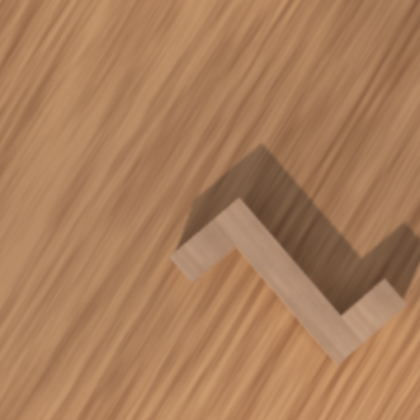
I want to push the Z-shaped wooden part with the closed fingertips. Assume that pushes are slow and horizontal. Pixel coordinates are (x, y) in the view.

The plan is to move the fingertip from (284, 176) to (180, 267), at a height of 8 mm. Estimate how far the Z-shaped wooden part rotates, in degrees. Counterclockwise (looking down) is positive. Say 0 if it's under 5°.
46
